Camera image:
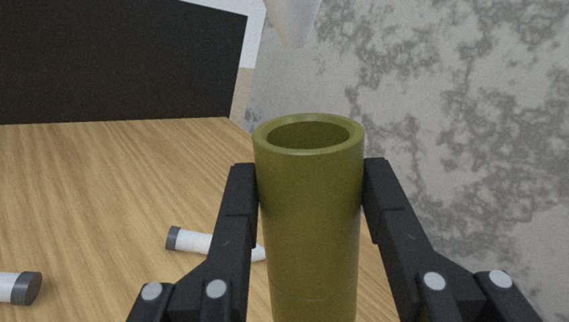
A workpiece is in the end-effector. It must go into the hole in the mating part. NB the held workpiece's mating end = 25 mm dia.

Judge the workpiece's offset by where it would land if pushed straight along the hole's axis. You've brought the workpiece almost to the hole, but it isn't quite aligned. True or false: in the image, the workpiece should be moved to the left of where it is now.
False
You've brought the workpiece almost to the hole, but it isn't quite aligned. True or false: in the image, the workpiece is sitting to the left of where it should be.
True
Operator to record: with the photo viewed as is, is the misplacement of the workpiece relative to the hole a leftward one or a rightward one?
Leftward
